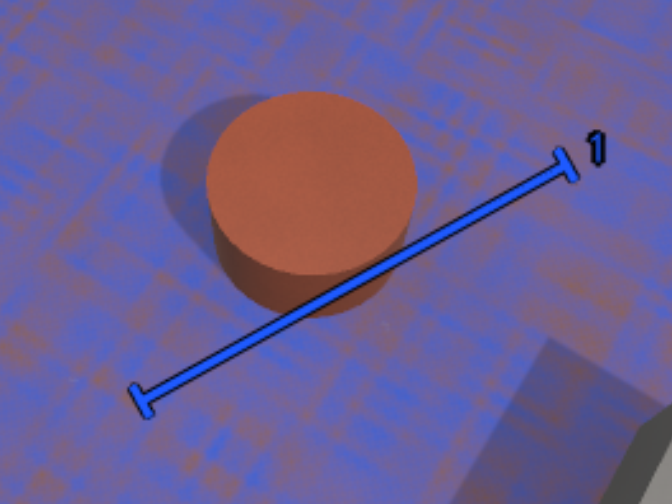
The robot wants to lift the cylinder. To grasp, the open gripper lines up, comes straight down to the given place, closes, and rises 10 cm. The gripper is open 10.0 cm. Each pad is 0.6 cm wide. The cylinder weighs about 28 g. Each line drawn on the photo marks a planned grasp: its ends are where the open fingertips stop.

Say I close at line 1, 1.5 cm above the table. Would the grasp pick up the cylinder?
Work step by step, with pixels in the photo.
Open fingertips: (141, 401) and (566, 165)
Way in: clear.
The fingers overlap it by 0.8 cm from their tips.
They meet a corner or a slope.
That's too steep for friction to hold.
Answer: No.
